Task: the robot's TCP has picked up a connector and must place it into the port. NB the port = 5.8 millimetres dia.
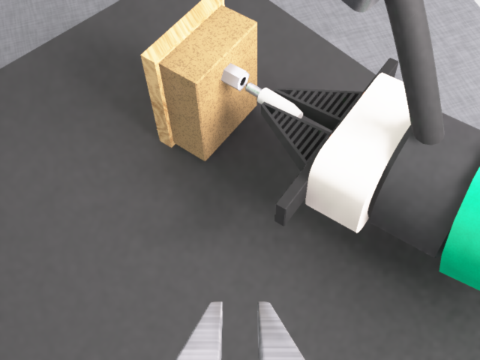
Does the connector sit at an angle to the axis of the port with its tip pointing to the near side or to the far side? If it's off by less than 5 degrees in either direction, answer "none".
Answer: none
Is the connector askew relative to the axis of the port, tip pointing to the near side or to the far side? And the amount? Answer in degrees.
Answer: 3 degrees to the far side
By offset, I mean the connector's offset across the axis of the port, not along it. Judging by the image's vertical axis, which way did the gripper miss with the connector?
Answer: Down
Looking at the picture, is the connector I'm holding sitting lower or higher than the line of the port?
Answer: lower
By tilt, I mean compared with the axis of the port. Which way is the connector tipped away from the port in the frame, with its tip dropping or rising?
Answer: rising
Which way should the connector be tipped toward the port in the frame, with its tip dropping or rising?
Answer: dropping
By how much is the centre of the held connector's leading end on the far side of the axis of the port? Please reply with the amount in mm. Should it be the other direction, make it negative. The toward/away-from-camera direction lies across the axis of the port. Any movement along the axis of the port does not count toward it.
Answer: 1.9
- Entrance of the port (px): (243, 81)
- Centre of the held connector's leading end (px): (247, 86)
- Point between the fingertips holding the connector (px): (268, 100)
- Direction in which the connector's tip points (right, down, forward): [-0.76, -0.52, 0.38]
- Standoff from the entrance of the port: 3.0 mm
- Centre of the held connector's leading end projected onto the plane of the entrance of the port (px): (243, 83)
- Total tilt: 4 degrees
